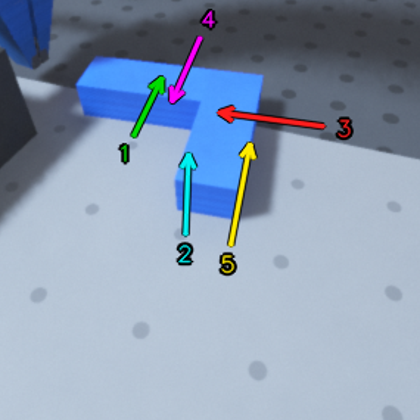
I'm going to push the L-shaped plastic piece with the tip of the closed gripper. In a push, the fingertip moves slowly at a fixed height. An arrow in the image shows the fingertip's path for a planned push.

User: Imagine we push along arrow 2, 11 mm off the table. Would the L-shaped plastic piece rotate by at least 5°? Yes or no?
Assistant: No
